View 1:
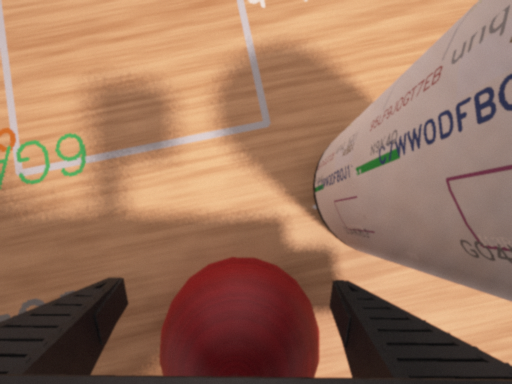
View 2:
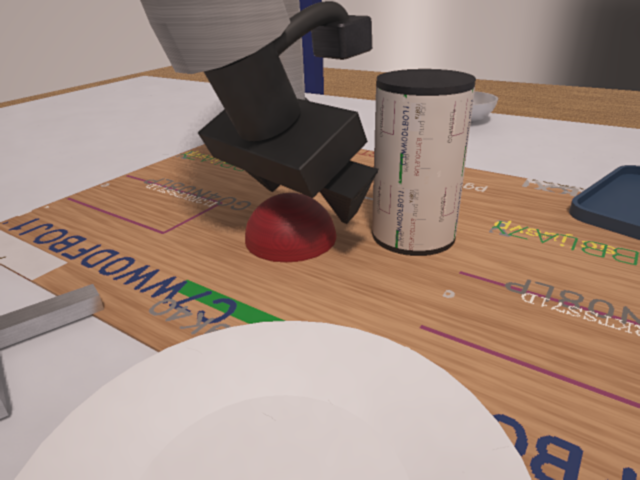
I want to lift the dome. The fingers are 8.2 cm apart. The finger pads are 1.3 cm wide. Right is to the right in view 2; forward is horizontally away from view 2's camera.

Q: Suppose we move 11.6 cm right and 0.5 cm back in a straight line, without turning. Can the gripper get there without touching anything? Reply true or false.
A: false
